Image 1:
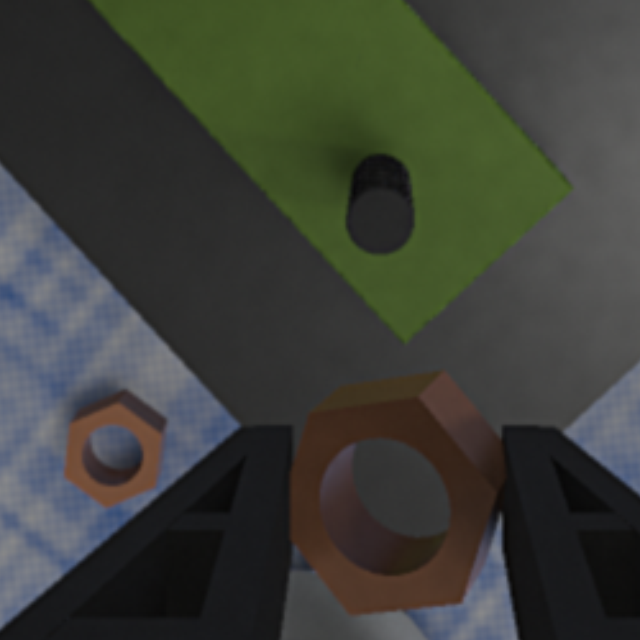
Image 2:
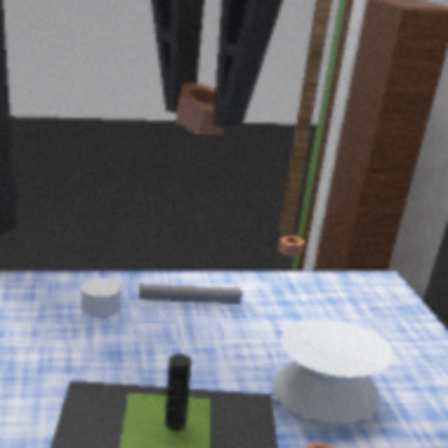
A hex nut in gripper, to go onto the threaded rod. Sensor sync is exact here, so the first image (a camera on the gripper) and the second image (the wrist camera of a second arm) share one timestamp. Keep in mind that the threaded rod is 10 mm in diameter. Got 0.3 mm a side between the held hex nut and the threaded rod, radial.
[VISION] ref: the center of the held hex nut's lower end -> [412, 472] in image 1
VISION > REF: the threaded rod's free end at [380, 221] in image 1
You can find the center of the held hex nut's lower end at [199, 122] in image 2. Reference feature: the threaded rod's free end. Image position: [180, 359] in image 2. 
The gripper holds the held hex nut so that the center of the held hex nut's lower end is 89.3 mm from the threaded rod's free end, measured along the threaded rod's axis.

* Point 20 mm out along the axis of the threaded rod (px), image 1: [380, 251]
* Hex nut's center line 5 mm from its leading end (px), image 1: [396, 492]
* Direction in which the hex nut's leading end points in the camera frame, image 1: [0.28, 0.02, 0.96]
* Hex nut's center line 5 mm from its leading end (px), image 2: [203, 107]
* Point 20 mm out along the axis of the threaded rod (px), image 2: [183, 315]
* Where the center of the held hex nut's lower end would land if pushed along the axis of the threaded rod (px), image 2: [182, 353]
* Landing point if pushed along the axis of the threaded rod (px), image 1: [401, 250]
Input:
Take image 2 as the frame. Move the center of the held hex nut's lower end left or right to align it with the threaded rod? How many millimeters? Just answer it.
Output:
Left, 0.6 mm
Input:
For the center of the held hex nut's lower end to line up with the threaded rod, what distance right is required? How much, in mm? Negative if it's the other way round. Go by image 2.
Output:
-0.6
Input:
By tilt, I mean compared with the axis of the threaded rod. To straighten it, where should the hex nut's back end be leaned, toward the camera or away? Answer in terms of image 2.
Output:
It should be leaned away from the camera.
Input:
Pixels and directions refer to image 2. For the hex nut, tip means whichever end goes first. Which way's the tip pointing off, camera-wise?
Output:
Away from the camera.
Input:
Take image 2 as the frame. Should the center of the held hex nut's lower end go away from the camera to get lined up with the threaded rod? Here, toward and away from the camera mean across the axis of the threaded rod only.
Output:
No
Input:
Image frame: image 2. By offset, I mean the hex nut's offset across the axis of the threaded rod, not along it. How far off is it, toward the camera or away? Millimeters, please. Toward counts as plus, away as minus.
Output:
-5.0 mm
